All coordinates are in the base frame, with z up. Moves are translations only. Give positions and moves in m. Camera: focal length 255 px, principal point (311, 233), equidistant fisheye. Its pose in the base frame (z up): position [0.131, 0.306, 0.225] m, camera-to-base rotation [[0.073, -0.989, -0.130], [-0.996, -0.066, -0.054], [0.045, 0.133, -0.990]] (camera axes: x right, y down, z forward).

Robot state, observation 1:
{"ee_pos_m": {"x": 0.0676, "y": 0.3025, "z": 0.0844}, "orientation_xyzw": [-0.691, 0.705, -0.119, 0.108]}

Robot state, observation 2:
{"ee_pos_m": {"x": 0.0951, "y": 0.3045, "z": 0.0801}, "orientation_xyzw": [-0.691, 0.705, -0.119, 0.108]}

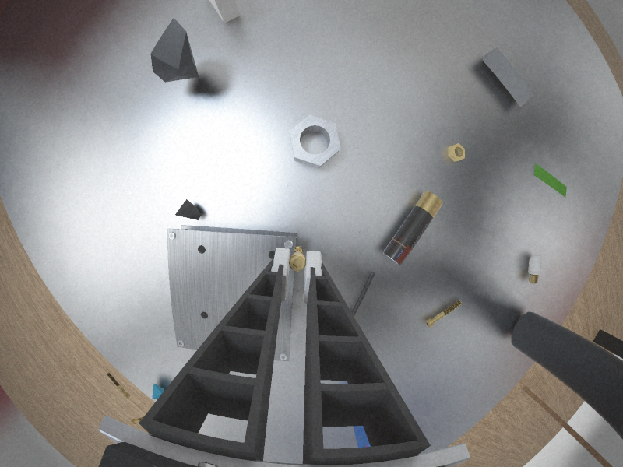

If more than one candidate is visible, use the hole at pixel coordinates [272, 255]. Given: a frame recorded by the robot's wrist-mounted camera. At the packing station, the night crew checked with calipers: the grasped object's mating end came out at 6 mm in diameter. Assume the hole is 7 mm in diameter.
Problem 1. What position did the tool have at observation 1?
{"x": 0.0676, "y": 0.3025, "z": 0.0844}
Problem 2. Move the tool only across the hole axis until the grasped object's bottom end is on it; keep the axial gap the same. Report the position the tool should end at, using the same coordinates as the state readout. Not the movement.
{"x": 0.0865, "y": 0.3244, "z": 0.0801}
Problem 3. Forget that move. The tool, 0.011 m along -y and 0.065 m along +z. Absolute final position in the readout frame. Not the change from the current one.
{"x": 0.0951, "y": 0.2935, "z": 0.1451}
